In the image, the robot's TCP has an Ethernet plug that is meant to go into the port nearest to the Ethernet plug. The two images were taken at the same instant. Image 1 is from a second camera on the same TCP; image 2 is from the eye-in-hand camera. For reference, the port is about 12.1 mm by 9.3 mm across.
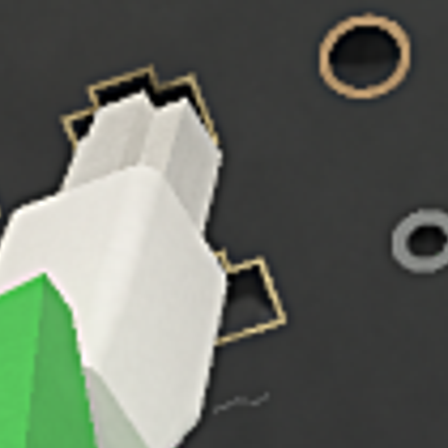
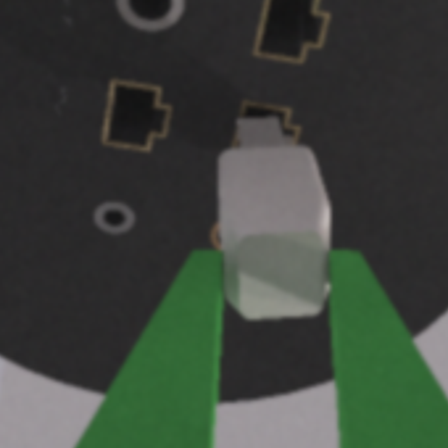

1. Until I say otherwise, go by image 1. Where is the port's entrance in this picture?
(140, 131)
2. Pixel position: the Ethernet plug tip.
(150, 145)
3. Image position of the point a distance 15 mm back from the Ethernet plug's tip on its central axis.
(119, 247)
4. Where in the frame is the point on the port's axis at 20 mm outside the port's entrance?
(159, 259)
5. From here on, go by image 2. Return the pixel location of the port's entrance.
(259, 136)
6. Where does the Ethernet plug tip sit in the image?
(258, 151)
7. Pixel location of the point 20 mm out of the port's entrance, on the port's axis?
(259, 223)
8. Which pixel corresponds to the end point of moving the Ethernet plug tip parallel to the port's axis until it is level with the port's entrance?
(258, 139)
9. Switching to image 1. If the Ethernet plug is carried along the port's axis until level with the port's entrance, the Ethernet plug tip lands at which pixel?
(148, 129)
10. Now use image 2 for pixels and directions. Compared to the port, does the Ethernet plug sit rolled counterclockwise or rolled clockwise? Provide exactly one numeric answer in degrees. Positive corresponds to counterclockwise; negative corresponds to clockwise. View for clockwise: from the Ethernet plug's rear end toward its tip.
12
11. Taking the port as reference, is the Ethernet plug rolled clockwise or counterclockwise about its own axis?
Counterclockwise
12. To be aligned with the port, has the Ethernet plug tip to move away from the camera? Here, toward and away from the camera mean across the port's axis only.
No
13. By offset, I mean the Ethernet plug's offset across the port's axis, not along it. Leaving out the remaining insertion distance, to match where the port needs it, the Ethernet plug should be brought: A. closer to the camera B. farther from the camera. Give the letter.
A
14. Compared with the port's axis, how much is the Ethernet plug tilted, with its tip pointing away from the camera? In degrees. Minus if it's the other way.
15
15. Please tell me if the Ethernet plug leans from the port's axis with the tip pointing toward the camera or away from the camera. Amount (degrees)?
15° away
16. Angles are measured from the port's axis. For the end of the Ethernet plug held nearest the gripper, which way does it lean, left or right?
right
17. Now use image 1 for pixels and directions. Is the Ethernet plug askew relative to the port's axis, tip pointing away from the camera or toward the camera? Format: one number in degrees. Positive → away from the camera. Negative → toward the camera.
-1
